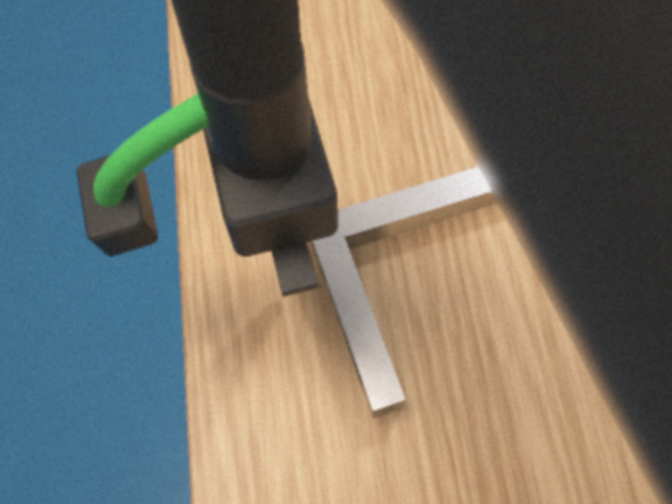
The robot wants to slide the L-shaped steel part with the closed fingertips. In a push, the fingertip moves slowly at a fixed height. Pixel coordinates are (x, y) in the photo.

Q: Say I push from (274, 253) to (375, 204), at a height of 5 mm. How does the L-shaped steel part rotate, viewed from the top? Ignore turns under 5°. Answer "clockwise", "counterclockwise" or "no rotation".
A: clockwise
